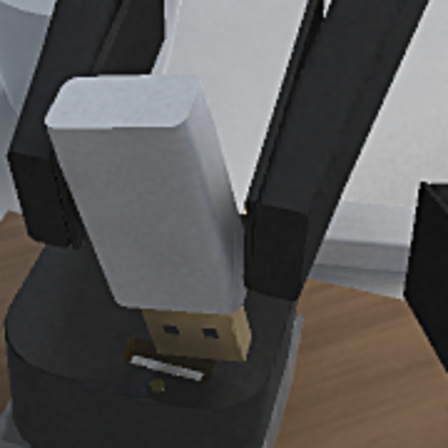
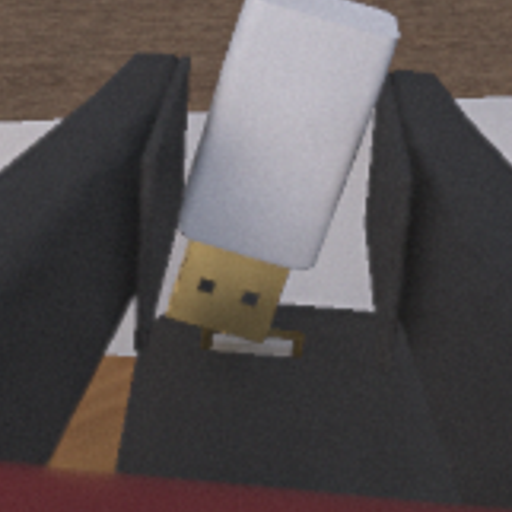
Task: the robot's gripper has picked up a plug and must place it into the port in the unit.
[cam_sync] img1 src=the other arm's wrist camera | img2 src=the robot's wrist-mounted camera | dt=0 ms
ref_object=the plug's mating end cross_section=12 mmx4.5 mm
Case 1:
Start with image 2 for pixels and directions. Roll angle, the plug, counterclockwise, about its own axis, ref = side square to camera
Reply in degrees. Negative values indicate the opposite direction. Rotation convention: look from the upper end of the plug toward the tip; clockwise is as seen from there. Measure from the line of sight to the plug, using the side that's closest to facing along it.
7

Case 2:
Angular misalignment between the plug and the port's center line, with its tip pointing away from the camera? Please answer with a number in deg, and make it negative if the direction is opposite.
-8

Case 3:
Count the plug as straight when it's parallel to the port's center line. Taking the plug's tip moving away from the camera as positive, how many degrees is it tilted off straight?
-8°

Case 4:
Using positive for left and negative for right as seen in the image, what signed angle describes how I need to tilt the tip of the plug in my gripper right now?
-14°

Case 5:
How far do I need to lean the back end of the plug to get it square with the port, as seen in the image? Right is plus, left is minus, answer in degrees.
-14°

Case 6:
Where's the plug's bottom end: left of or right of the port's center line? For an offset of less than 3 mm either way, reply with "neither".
Left

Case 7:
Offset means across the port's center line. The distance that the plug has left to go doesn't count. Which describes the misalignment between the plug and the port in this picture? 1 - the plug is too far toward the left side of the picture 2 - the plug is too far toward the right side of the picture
1

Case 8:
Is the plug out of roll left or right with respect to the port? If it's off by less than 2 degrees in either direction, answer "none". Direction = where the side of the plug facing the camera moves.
none
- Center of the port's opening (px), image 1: [168, 359]
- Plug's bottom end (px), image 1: [204, 345]
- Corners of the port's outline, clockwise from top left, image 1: [130, 335], [217, 357], [208, 383], [119, 360]
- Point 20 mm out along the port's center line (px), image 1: [174, 247]
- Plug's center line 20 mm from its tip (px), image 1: [169, 241]
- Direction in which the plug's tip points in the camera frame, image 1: [0.29, 0.71, 0.65]
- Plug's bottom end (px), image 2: [215, 321]
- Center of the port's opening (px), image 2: [252, 340]
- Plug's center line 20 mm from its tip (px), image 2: [265, 178]
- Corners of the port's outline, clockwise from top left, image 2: [203, 323], [303, 331], [302, 357], [200, 349]
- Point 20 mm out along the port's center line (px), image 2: [261, 205]
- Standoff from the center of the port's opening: 3.3 mm
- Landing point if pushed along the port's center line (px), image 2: [214, 342]
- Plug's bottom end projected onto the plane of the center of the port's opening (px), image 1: [203, 362]
